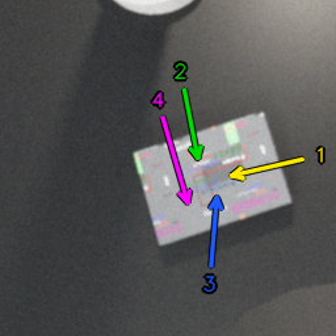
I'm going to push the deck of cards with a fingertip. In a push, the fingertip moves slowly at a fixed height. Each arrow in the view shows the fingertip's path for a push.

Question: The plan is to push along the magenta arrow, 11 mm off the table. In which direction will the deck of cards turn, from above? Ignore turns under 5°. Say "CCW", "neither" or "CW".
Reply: CCW

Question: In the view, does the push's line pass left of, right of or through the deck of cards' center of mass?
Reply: Left of it

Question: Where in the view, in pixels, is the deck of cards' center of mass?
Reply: (215, 178)

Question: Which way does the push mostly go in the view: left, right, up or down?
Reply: down

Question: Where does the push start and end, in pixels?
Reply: From (162, 117) to (187, 202)
